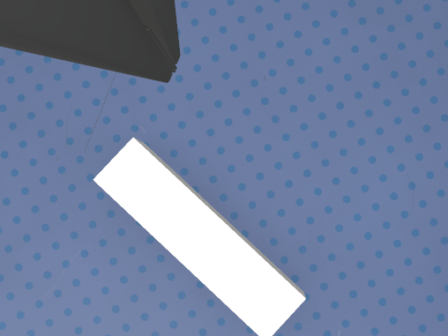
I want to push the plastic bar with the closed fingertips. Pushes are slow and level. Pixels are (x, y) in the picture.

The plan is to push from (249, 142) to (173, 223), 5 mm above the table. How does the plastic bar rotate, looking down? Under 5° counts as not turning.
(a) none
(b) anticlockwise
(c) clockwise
b
